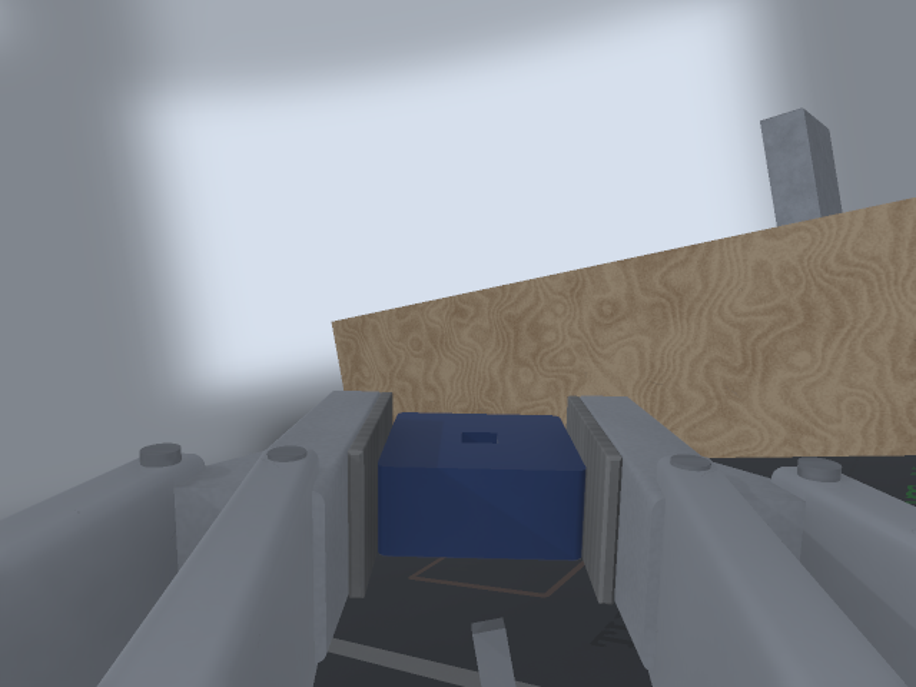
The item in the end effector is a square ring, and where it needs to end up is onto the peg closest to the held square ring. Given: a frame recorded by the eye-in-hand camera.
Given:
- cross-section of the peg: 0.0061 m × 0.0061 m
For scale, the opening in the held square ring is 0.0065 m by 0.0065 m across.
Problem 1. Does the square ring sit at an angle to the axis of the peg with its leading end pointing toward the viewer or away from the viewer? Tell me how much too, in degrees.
15° away
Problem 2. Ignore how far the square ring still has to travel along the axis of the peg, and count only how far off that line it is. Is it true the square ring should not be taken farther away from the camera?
No
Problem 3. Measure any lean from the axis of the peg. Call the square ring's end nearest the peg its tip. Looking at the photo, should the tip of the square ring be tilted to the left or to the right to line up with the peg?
To the right.
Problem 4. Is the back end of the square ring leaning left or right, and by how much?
Right, 11°
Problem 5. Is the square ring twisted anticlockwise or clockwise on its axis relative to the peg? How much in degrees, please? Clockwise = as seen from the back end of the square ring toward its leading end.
3° clockwise
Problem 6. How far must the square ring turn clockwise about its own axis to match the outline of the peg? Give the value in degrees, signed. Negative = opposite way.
-3
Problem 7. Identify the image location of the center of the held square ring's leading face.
(478, 516)
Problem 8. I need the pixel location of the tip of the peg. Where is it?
(487, 625)
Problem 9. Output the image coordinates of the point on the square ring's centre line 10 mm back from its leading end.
(479, 464)
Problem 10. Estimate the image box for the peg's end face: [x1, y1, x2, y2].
[471, 617, 505, 634]
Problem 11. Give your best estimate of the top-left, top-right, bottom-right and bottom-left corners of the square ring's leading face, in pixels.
(397, 482), (555, 485), (583, 561), (376, 557)
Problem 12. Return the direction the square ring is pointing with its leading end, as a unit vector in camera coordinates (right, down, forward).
[-0.02, 0.99, 0.15]
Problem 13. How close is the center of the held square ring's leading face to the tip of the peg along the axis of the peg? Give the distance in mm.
20 mm
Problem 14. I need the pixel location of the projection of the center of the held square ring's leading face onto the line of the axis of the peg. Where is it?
(468, 515)
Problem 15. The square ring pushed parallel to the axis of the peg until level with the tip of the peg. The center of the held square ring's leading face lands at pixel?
(498, 629)
